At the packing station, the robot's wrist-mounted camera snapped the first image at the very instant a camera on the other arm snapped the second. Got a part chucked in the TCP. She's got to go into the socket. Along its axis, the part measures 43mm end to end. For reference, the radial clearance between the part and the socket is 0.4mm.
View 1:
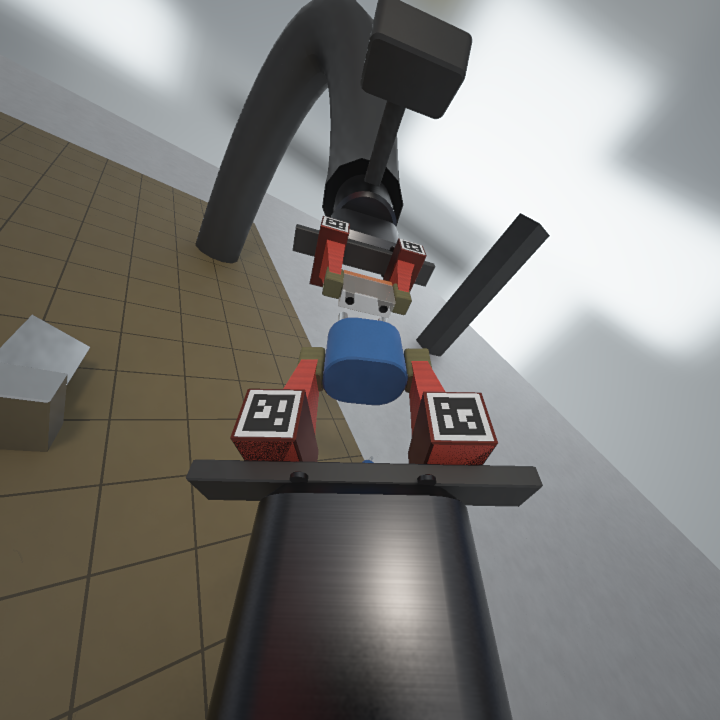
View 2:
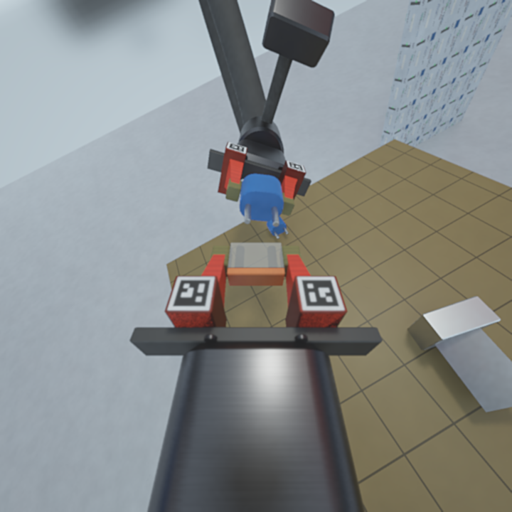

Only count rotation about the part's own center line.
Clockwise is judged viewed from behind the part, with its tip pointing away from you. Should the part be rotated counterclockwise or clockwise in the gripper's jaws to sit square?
Counterclockwise
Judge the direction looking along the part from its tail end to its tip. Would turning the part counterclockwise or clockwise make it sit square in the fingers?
Counterclockwise
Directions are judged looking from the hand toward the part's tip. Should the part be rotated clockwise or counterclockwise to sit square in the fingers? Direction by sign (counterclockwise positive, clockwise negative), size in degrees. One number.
9.4
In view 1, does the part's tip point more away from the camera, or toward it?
Away
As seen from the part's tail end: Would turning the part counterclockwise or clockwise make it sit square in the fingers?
Counterclockwise
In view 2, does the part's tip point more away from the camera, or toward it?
Toward
